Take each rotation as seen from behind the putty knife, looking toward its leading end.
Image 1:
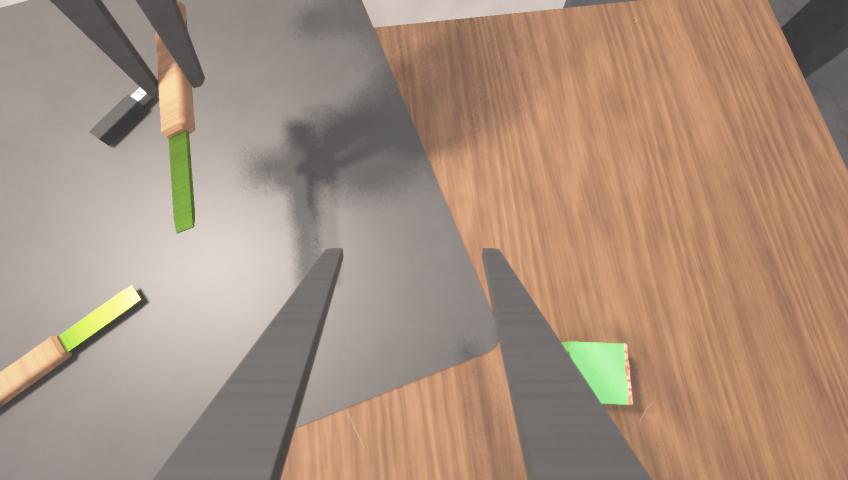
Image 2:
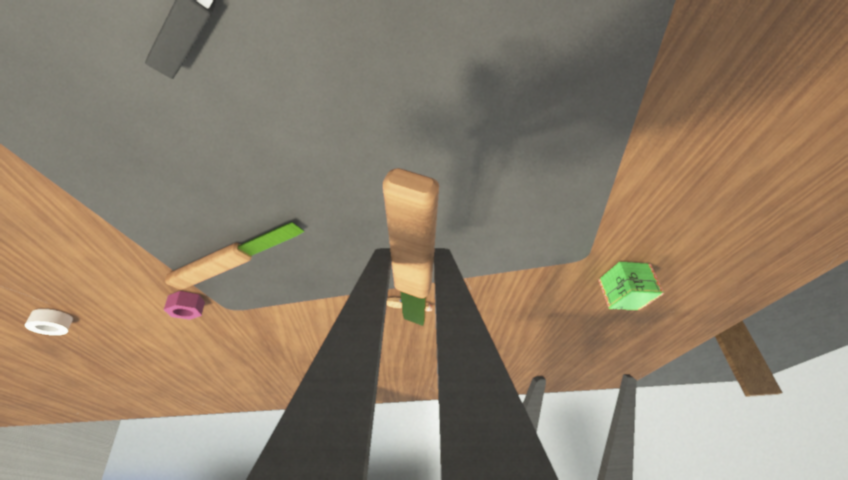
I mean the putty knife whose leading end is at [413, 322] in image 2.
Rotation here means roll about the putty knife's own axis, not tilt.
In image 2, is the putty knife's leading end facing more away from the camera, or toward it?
away
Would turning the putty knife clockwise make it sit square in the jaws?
no
